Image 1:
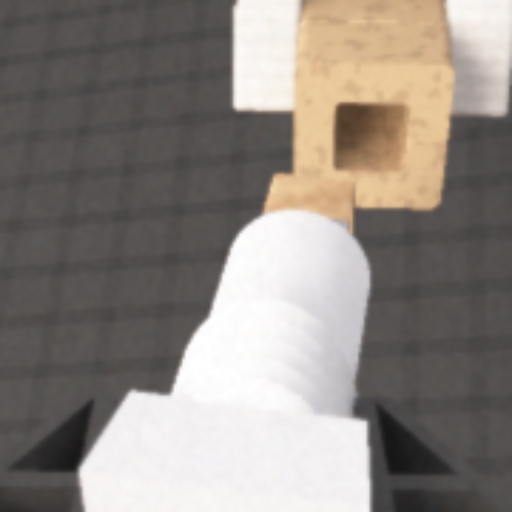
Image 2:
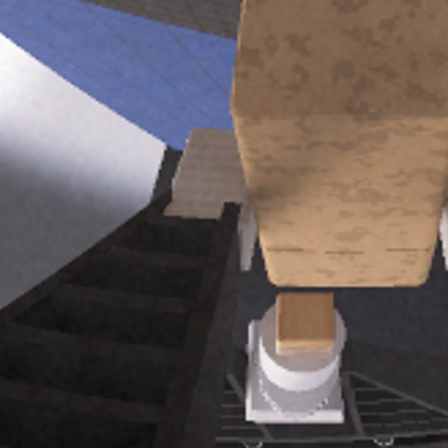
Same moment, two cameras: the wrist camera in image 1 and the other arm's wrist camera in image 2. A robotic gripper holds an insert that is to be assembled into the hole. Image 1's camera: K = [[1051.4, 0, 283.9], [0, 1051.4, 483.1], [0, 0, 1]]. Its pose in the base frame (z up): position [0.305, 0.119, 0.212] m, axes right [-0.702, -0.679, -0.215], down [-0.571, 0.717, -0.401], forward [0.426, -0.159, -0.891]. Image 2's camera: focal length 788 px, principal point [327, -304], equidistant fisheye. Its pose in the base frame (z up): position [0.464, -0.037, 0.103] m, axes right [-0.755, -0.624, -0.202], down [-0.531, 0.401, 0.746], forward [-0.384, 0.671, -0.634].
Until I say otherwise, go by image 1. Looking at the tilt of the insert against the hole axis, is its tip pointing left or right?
right
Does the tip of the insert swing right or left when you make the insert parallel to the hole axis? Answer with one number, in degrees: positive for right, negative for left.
-5
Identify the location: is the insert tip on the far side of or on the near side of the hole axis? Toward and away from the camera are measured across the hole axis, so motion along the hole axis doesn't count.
near side
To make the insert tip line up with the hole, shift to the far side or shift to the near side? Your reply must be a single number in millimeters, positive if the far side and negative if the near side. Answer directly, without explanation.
6.2
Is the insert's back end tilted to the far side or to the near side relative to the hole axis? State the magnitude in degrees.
2 degrees to the far side
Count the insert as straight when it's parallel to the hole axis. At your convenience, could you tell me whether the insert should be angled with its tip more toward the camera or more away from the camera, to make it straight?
Away
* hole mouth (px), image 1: [370, 139]
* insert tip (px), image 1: [313, 212]
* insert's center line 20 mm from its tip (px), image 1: [288, 318]
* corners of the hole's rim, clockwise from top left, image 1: [335, 103], [410, 104], [404, 173], [332, 171]
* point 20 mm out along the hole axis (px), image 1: [370, 214]
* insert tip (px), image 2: [306, 316]
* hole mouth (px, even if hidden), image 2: [348, 219]
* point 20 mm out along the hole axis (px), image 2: [348, 266]
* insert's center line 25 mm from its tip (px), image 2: [299, 346]
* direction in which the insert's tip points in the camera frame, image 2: [0.07, -0.87, -0.49]
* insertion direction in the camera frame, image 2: [-0.02, -0.88, -0.47]
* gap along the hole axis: 30.3 mm
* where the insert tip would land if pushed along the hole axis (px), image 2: [297, 257]
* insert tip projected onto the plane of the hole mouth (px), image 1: [322, 95]
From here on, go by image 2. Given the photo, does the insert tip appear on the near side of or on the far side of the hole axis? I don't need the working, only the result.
near side
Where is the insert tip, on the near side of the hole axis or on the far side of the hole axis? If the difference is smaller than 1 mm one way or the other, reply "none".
near side
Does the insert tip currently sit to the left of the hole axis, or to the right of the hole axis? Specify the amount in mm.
7.4 mm left
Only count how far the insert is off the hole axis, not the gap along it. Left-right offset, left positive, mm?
7.4 mm
